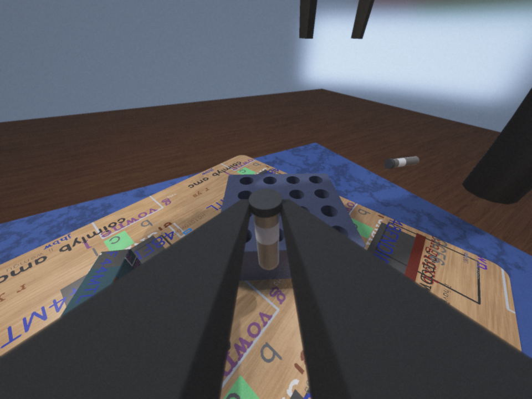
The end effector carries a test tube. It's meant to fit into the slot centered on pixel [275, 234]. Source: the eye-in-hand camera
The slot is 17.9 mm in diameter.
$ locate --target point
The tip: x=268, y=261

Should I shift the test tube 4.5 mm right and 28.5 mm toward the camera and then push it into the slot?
No. That move goes the wrong way. Swing the test tube's rear end 2 degrees right, pivoting on its tip. Move the test tube 4.5 mm right and 28.5 mm away from the camera. Then push it straight in.
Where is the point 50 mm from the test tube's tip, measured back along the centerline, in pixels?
x=266, y=216
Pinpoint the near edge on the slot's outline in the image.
x=274, y=242
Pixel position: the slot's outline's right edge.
x=284, y=235
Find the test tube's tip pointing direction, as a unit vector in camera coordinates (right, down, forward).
[0.02, 0.77, 0.64]
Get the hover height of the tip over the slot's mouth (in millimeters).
0.5 mm
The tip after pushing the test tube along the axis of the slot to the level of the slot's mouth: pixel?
x=268, y=261
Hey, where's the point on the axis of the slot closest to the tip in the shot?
x=275, y=234
